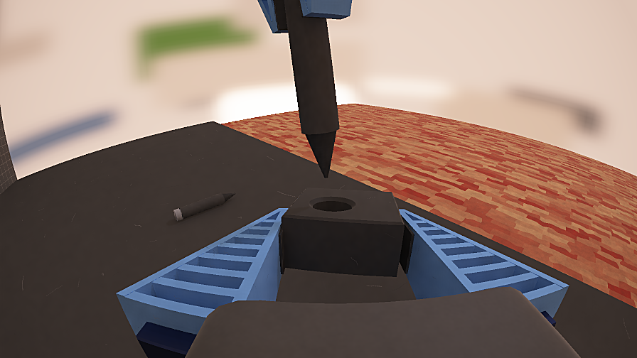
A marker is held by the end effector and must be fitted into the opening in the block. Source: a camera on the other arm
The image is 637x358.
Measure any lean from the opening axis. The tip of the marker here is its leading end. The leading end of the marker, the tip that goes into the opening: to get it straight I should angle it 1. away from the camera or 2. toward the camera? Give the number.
2
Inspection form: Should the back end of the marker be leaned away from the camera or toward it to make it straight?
The back end should be leaned 8° away from the camera.
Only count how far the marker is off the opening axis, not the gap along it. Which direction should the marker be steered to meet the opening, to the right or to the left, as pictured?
It should be steered to the right.
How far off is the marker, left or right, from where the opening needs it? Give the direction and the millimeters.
2.7 mm left
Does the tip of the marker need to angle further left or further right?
Further left
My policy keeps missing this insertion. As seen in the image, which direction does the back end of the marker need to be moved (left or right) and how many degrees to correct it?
Right, 7 degrees
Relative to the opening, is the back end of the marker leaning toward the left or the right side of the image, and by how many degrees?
Toward the left side, 7 degrees
